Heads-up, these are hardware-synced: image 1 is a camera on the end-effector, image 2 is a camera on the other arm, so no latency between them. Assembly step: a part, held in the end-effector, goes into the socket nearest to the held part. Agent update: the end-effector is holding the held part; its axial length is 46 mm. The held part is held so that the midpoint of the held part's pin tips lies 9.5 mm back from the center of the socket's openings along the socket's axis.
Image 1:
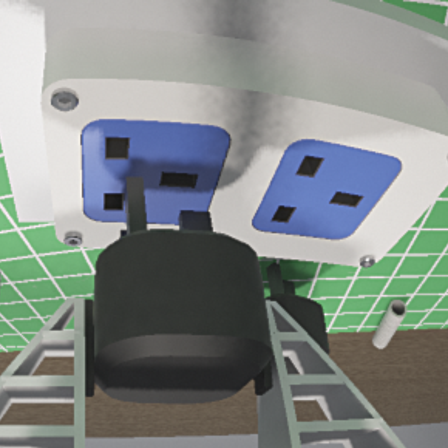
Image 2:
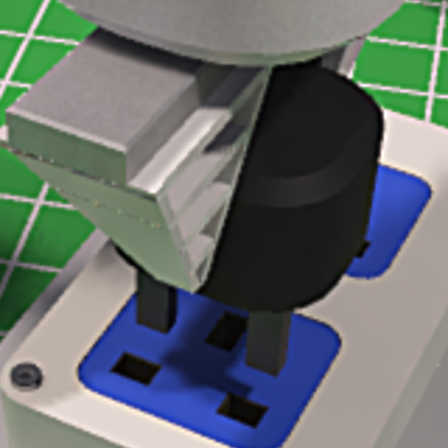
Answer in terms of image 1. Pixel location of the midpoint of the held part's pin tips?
(165, 212)

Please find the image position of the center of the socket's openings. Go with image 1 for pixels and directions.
(151, 178)

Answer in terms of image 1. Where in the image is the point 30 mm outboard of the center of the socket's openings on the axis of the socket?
(158, 275)

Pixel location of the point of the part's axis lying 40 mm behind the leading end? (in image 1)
(177, 357)

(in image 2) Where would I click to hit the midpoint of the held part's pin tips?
(233, 313)

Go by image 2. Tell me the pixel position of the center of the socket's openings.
(211, 356)

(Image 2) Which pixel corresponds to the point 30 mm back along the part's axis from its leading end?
(242, 184)

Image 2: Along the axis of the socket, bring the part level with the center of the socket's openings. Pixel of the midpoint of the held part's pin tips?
(230, 348)

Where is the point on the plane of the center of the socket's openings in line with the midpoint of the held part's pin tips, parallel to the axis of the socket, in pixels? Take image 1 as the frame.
(163, 184)

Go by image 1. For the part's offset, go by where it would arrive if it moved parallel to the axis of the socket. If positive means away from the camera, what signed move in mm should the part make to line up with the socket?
-3.0 mm

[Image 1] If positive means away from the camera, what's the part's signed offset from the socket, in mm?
+3.0 mm

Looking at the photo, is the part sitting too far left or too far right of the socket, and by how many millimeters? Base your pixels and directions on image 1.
Too far right, 3.1 mm

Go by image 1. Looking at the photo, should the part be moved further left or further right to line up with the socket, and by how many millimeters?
Further left, 3.1 mm

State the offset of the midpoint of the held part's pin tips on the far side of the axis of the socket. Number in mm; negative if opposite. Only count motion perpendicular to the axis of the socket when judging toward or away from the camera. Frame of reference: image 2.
2.3

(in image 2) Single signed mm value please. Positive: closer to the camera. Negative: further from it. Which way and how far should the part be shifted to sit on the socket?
2.3

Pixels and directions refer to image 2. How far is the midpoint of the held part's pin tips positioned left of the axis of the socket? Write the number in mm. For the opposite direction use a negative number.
-3.6

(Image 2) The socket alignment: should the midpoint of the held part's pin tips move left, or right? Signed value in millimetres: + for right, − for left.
-3.6
